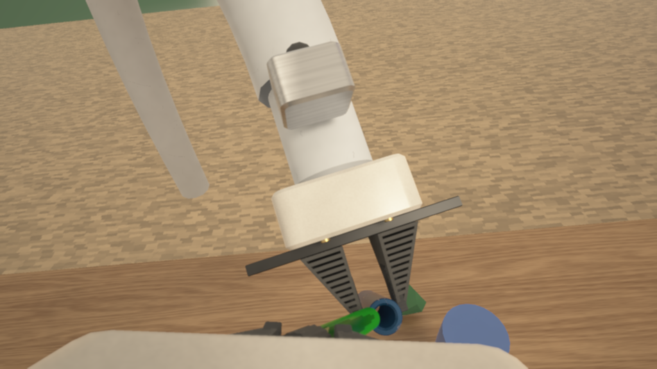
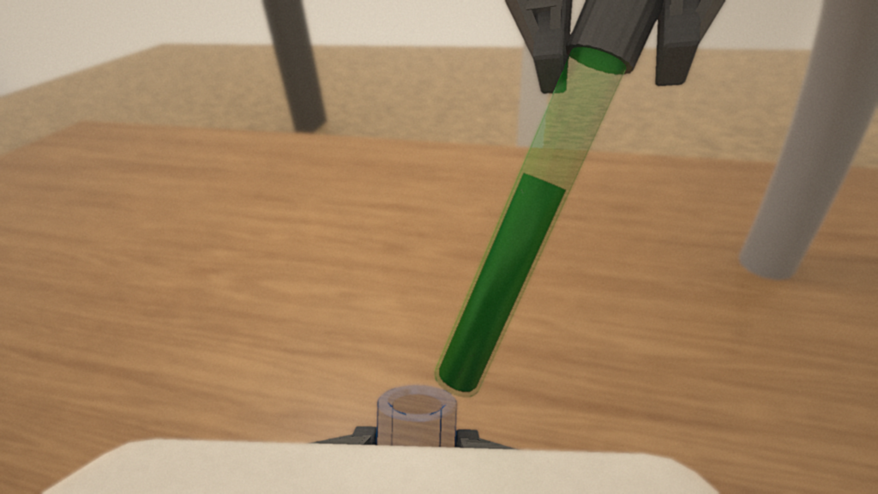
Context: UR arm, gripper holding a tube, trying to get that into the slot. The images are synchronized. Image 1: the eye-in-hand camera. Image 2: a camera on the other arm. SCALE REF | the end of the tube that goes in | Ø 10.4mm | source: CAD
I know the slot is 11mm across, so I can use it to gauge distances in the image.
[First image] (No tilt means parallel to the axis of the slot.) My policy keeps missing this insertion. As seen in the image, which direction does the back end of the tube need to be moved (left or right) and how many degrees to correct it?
Right, 21 degrees
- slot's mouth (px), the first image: (385, 316)
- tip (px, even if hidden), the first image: (369, 318)
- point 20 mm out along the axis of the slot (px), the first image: (393, 322)
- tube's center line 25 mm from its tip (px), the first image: (355, 325)
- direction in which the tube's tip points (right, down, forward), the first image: [0.35, 0.24, 0.91]
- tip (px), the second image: (455, 383)
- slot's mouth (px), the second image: (417, 400)
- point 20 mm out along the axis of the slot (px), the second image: (419, 311)
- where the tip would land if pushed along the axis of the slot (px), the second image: (454, 406)
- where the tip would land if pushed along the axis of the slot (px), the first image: (368, 316)
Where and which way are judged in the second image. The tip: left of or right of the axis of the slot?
right
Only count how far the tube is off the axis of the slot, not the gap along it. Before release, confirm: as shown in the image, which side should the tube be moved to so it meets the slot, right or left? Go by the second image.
Left
